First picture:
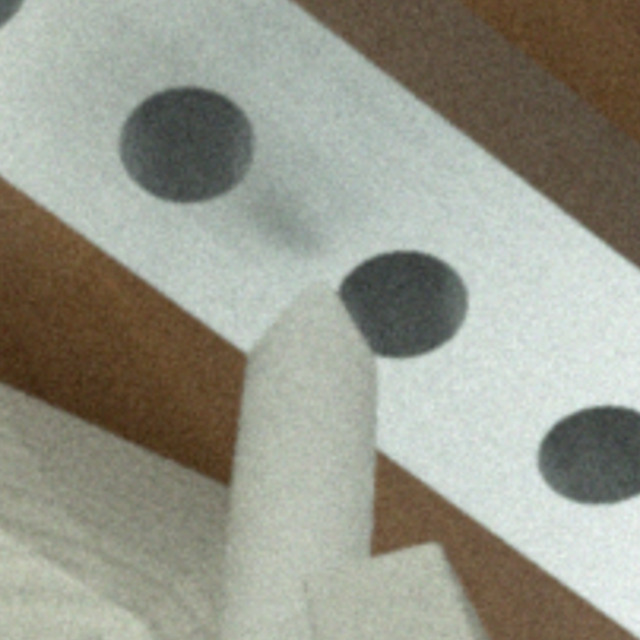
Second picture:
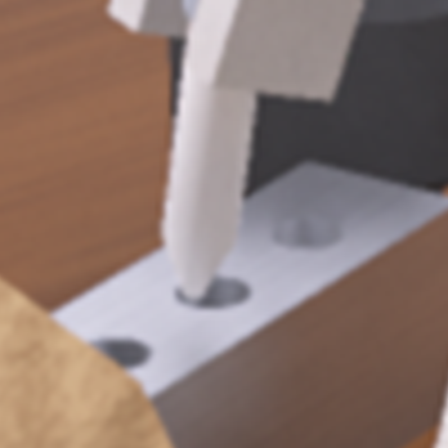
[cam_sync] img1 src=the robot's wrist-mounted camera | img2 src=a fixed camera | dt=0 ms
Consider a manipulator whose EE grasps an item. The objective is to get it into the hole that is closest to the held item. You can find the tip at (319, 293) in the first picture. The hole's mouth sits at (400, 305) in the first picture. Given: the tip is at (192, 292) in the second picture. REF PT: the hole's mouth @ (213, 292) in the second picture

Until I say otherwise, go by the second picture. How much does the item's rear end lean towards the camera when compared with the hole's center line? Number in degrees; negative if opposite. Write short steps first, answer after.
If it were straight, the item would be seen about 65° from end-on
It's seen about 59° from end-on
Its rear end leans 65 - 59 = 6° nearer to the camera, so its tip points further from the camera
=> 6
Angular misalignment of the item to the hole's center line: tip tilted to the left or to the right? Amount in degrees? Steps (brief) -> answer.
Tip at (192, 292)
20 mm back along its center line: (211, 144)
If it were straight, that would be at (185, 134)
The difference has a component of 25.7 px to the right
At about 8.73 px/mm, that's 25.7 / 8.73 = 2.9 mm
Its rear end leans asin(2.9 / 20) = 8° that way, so its tip points to the left
=> left, 8°
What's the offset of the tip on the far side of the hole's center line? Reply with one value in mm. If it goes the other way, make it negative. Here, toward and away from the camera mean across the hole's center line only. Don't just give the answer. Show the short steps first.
The second picture: tip at (192, 292), hole at (213, 292)
The first picture: tip at (319, 293), hole at (400, 305)
Let g be the gap along the axis, d the offset away from the second picture's camera, and s the offset to the right in the second picture
s ≈ -2.5 mm
In the second picture it looks 0.1 mm out along the axis: 0.91 g + 0.42 d = 0.1
In the first picture it looks -5.2 mm across the axis (right is positive): 0.95 d - 0.3 s = -5.2
Solving: g = 3.0 mm, d = -6.3 mm
=> -6.3
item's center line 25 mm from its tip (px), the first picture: (294, 574)
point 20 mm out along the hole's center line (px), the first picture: (440, 489)
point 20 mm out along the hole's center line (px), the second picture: (207, 135)
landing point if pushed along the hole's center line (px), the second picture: (193, 315)
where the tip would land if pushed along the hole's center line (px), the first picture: (315, 270)
